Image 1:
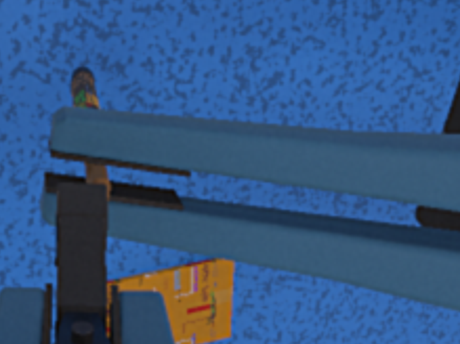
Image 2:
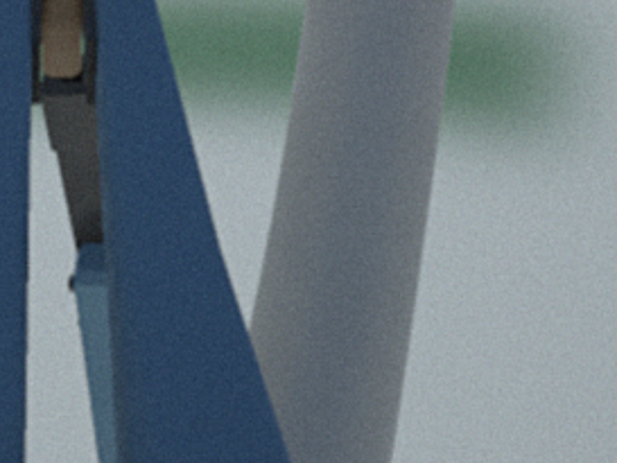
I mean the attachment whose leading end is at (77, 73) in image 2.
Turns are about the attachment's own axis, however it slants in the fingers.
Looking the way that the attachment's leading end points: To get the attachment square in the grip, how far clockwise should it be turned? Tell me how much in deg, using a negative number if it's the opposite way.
0

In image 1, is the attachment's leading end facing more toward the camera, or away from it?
away
